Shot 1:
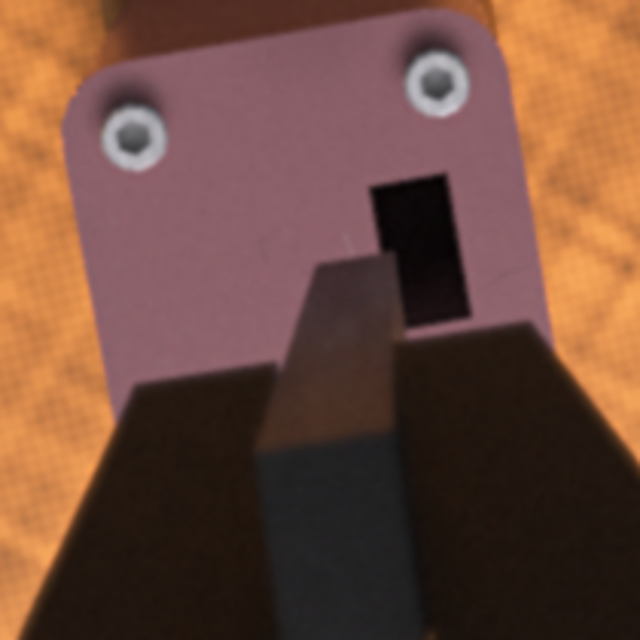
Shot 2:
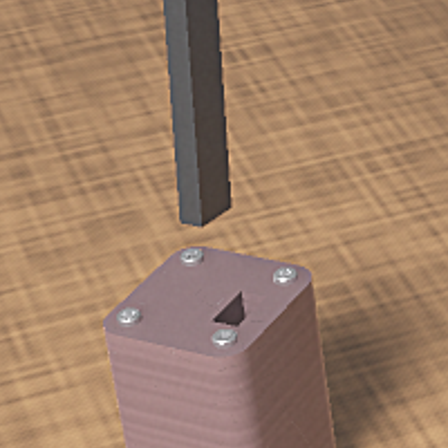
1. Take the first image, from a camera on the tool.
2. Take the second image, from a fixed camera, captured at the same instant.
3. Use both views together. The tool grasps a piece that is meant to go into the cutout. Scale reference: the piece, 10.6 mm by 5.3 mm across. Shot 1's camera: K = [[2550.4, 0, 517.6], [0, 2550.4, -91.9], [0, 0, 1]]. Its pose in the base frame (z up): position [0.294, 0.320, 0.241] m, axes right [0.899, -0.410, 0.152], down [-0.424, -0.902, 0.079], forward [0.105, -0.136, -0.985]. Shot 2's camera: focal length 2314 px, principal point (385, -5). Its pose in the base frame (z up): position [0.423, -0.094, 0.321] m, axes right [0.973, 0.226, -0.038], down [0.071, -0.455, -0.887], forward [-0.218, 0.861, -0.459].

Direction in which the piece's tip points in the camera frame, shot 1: [-0.05, 0.05, 1.00]
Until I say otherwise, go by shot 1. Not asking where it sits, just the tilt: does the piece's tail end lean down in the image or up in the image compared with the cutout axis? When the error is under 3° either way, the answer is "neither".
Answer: Up
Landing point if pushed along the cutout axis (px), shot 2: (220, 304)
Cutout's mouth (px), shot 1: (420, 252)
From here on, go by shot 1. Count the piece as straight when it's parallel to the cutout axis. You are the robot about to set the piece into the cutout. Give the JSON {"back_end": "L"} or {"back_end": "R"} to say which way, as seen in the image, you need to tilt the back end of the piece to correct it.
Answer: {"back_end": "R"}
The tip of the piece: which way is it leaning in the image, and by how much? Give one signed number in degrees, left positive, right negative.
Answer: -2°
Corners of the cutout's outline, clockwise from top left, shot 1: (367, 186), (447, 171), (473, 318), (393, 332)
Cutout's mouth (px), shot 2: (239, 308)
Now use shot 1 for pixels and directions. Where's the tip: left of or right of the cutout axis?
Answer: Left
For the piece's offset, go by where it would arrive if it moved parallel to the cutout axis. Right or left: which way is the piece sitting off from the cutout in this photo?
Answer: left
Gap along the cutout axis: 0.0211 m
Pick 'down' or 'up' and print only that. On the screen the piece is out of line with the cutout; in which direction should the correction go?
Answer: up
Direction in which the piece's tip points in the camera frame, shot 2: [0.04, 0.95, 0.31]
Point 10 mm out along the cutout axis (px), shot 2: (233, 266)
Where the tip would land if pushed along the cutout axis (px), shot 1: (361, 263)
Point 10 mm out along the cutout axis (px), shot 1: (426, 284)
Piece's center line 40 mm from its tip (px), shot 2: (192, 25)
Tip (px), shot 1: (366, 335)
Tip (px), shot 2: (206, 215)
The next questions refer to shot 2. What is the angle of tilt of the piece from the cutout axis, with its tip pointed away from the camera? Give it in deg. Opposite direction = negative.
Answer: -7
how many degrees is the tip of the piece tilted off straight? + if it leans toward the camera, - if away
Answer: +7°
